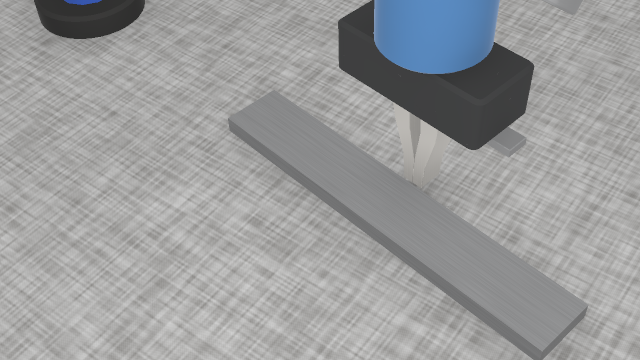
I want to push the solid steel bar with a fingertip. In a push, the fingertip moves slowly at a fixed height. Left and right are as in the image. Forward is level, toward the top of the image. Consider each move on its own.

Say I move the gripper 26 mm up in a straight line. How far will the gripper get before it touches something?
All the way

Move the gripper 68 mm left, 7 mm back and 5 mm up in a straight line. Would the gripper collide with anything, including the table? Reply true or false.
true

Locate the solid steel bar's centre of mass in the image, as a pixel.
[387, 207]

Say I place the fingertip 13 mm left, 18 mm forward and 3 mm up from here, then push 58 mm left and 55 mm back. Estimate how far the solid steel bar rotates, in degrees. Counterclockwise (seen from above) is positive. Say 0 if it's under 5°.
29

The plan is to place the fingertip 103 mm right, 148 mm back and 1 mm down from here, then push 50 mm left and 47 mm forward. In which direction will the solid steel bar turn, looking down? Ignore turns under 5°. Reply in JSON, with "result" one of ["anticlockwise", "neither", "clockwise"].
{"result": "neither"}

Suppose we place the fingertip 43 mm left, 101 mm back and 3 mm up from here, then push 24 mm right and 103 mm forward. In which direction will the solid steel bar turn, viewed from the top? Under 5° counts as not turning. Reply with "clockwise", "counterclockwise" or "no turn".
no turn

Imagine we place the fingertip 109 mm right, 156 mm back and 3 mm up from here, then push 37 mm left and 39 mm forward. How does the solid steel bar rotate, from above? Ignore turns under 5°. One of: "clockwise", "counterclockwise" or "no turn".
no turn

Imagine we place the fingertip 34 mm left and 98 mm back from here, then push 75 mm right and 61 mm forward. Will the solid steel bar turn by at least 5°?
Yes.

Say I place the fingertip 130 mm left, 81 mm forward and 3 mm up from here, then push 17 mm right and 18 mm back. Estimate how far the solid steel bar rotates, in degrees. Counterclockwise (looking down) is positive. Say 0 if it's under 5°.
0

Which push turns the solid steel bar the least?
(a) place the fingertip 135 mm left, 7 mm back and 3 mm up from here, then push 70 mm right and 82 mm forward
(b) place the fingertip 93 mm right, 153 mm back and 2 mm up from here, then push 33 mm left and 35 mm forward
(b)
